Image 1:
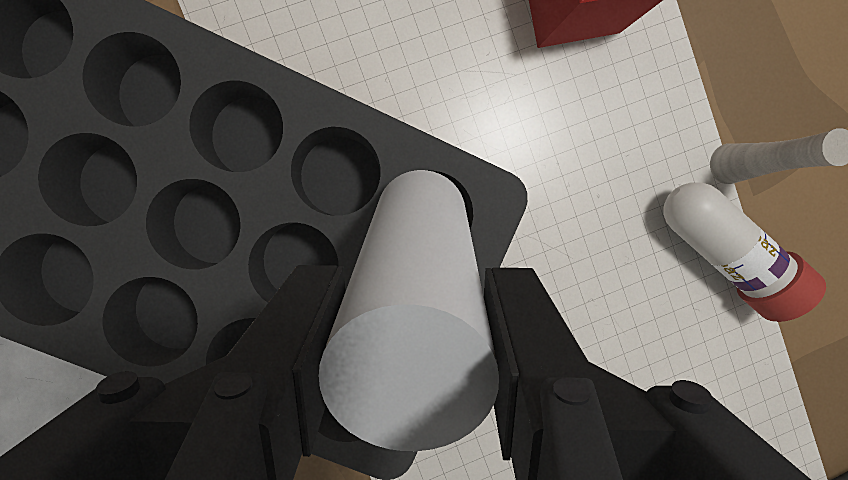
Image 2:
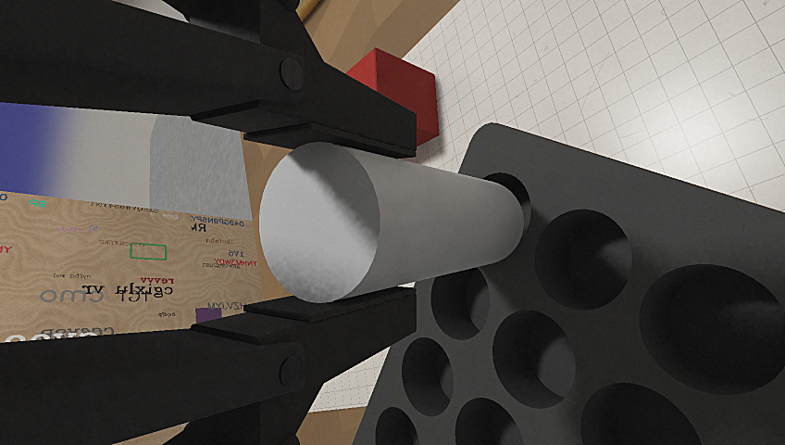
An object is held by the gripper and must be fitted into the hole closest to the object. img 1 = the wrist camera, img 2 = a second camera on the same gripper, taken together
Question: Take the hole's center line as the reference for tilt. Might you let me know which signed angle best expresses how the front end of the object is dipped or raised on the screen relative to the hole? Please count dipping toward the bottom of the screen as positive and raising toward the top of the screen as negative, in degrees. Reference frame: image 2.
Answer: -3.2°
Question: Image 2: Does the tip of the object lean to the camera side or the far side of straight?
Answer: It leans to the far side, by 20.0°.
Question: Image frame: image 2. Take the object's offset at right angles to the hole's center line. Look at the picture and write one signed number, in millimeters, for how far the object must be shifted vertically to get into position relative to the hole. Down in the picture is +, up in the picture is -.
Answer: -4 mm
